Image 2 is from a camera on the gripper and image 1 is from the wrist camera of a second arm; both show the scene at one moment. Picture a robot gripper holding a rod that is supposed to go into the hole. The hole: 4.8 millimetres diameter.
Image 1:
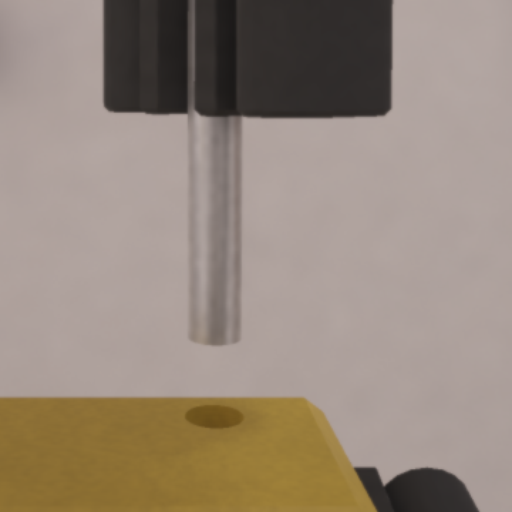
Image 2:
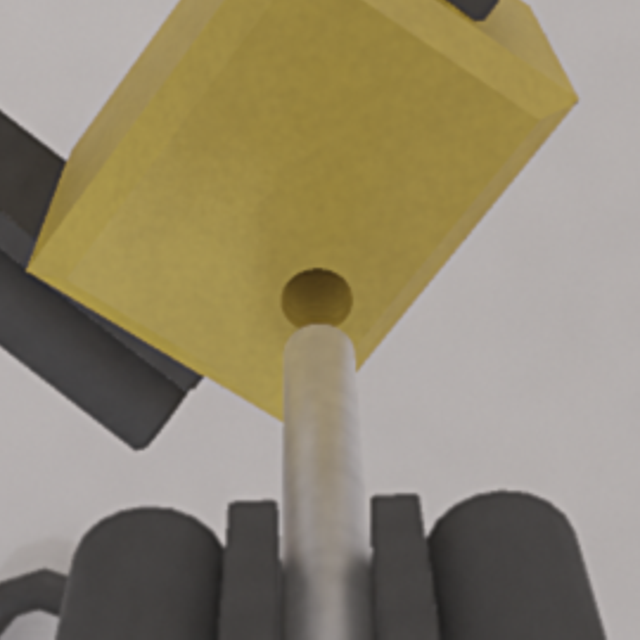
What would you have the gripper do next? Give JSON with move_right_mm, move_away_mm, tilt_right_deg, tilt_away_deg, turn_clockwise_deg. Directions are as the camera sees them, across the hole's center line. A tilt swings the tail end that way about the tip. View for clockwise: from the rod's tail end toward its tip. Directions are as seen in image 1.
{"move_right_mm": 0.0, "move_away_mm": 0.0, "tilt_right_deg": 0, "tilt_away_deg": 0, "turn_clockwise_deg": 0}
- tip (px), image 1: (214, 337)
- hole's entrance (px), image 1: (214, 416)
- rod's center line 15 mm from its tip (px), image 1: (215, 152)
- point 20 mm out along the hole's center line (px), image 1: (215, 170)
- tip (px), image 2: (318, 355)
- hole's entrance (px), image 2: (316, 300)
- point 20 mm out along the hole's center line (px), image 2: (324, 501)
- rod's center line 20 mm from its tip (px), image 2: (327, 593)
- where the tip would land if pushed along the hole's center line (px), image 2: (316, 300)
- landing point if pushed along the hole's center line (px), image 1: (214, 416)
